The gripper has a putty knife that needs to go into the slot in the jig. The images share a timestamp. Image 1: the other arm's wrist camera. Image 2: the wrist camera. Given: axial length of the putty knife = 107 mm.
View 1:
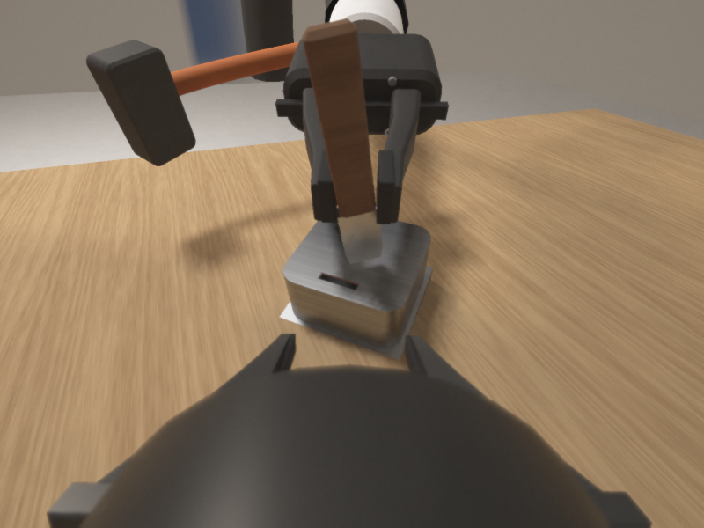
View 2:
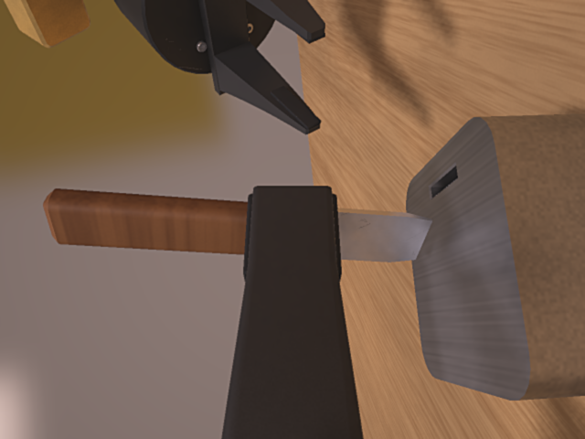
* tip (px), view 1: [365, 259]
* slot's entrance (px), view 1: [338, 281]
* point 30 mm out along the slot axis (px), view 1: [334, 237]
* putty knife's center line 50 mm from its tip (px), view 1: [353, 182]
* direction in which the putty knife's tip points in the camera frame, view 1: [0.14, 0.64, 0.75]
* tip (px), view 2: [423, 240]
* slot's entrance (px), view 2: [441, 182]
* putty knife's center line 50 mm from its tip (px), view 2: [257, 229]
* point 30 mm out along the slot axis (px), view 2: [340, 186]
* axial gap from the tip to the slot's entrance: 4.5 mm
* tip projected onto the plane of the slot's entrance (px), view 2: [437, 239]
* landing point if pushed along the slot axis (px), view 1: [365, 265]
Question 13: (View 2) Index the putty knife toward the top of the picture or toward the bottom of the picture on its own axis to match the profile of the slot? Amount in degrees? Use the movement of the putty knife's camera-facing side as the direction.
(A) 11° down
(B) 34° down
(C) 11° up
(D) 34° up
B
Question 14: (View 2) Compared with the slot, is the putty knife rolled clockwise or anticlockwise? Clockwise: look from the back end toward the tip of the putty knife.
anticlockwise
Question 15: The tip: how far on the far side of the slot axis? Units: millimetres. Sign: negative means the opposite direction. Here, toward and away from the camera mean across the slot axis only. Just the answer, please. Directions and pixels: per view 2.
+5.2
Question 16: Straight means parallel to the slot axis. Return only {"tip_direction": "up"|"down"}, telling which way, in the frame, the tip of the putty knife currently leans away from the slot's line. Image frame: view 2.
{"tip_direction": "down"}
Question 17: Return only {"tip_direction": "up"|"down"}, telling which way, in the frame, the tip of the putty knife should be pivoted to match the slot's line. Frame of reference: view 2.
{"tip_direction": "up"}
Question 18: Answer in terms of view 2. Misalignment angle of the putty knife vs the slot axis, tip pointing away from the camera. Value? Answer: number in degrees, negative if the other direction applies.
+3
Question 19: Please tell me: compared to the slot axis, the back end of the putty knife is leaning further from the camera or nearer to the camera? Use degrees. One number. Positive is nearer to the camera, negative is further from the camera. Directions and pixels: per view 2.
+3
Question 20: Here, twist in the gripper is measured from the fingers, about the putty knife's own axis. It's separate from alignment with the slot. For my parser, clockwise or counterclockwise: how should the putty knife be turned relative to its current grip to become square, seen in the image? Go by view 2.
clockwise
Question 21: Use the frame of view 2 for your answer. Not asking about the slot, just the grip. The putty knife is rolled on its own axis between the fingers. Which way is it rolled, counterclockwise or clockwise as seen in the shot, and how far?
Counterclockwise, 14°
